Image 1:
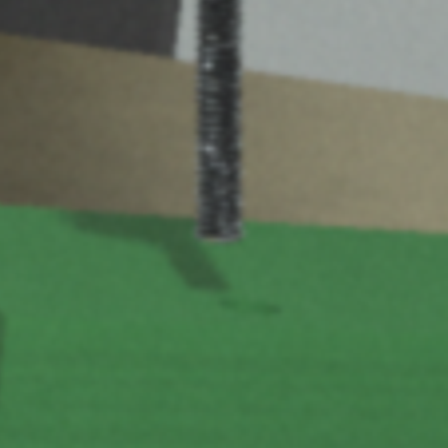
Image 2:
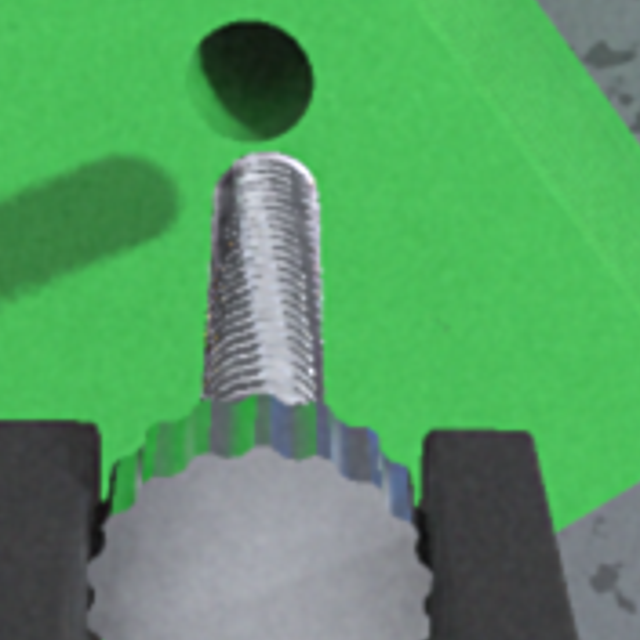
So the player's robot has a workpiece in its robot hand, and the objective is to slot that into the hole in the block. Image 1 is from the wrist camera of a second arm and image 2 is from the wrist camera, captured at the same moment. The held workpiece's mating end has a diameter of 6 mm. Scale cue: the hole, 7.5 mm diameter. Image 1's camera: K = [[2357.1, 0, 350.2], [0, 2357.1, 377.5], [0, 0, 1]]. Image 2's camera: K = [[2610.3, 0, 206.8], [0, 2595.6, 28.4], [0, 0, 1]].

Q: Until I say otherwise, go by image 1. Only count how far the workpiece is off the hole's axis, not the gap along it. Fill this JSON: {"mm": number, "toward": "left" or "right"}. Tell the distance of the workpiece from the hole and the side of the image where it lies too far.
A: {"mm": 4.8, "toward": "left"}
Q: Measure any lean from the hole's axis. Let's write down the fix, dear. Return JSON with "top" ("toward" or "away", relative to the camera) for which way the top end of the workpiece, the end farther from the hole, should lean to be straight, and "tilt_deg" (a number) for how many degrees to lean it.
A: {"top": "away", "tilt_deg": 2.8}
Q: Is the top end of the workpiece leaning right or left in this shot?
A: Left.
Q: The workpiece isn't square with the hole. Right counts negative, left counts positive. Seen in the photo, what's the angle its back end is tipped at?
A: 7.0°
